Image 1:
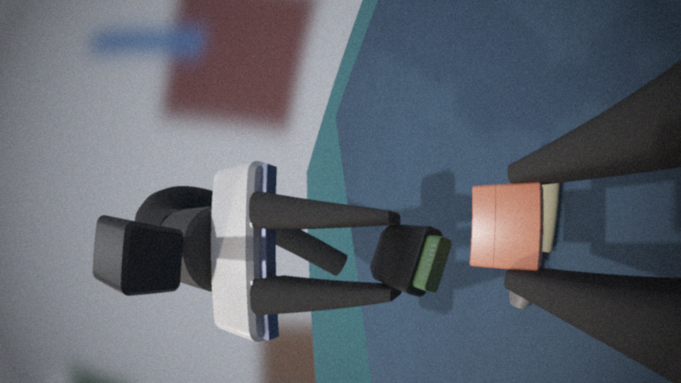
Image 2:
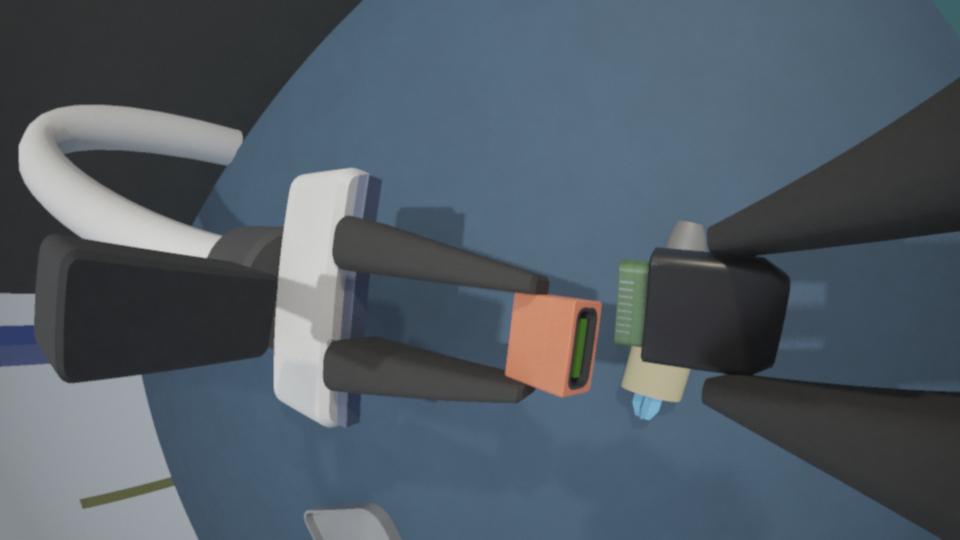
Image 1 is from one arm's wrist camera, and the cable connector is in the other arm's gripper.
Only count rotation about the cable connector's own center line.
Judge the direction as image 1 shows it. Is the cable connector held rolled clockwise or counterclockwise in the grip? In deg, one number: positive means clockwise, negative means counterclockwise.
19.8
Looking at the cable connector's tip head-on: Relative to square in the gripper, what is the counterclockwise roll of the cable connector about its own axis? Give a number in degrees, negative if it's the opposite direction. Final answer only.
-19.8
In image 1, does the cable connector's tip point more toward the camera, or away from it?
Toward
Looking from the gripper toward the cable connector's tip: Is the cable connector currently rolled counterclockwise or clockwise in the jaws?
Counterclockwise
